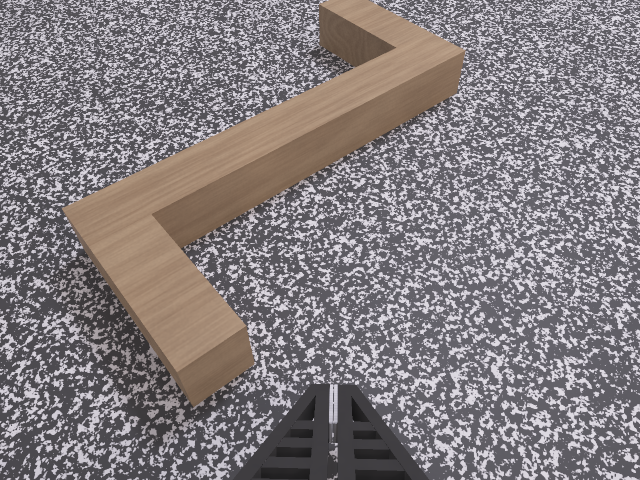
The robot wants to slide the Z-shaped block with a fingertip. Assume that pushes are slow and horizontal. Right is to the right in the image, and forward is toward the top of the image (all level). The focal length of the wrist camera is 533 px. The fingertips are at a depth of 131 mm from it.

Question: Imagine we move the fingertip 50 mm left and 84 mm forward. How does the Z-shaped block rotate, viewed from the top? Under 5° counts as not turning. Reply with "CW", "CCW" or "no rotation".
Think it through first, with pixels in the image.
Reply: The push goes from [333, 393] to [186, 167].
In the image, it goes mostly up.
The center of mass is at [294, 140]. Projected to the push's height, it's at [294, 132].
The push's line passes left of the center of mass.
Pushing up, left of the center of mass, turns it clockwise.
Answer: CW

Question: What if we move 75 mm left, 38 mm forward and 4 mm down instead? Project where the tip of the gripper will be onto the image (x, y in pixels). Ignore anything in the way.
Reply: [81, 278]

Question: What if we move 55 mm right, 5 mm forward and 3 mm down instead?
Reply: [550, 378]

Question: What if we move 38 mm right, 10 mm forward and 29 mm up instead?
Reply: [511, 288]

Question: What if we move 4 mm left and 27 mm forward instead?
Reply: [317, 303]

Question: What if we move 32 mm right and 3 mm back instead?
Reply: [464, 402]

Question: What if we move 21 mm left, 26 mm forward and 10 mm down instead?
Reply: [258, 323]
